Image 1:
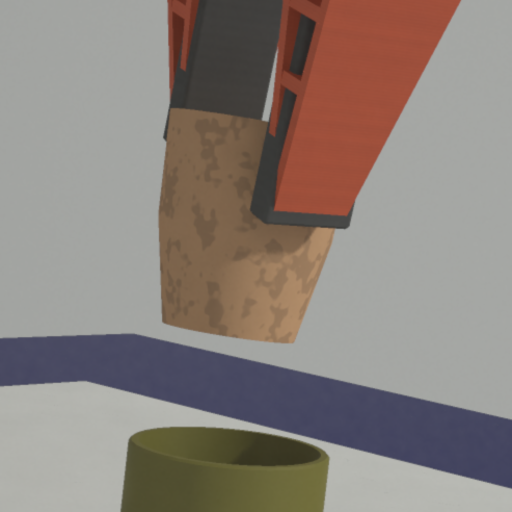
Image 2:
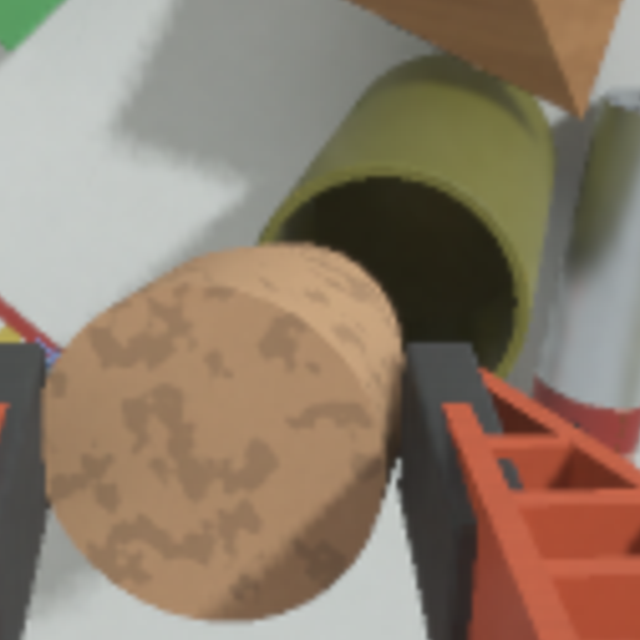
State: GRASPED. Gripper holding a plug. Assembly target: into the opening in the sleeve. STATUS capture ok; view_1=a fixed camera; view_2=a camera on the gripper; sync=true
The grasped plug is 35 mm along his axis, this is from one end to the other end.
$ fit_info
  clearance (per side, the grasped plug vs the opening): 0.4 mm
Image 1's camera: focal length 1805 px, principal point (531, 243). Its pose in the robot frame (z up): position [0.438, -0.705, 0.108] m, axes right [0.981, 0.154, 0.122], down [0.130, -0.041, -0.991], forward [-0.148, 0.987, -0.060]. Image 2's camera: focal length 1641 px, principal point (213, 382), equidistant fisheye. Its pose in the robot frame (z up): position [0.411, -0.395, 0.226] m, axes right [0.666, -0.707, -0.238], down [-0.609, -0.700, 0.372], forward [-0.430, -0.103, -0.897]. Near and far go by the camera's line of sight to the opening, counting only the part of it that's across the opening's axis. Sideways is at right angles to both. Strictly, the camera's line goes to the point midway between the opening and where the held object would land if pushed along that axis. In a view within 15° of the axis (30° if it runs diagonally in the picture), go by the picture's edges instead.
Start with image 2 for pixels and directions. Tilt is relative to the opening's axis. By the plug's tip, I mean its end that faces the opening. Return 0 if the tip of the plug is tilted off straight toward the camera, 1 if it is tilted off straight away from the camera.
1
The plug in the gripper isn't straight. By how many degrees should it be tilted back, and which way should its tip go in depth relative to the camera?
3.2°, tip toward the camera
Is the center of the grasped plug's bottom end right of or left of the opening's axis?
left
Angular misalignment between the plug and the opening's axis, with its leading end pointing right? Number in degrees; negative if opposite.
+3.2
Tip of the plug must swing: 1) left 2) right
1
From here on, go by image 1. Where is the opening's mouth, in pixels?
(230, 446)
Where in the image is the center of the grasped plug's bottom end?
(228, 332)
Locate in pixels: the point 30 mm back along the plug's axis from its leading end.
(258, 154)
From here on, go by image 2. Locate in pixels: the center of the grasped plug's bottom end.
(296, 345)
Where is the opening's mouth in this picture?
(386, 302)
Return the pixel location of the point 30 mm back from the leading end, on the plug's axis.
(221, 440)
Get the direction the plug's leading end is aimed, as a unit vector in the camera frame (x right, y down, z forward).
[0.27, -0.30, 0.92]
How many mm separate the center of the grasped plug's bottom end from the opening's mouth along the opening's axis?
18 mm
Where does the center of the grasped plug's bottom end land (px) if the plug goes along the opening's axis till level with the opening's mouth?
(326, 291)
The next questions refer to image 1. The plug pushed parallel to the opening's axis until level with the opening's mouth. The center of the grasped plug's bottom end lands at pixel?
(216, 437)
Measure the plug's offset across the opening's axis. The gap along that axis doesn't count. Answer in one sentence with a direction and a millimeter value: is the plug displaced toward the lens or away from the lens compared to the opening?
It is displaced 7 mm away from the lens.
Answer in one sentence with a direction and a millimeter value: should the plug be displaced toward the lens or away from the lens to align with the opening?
It should be displaced 7 mm toward the lens.
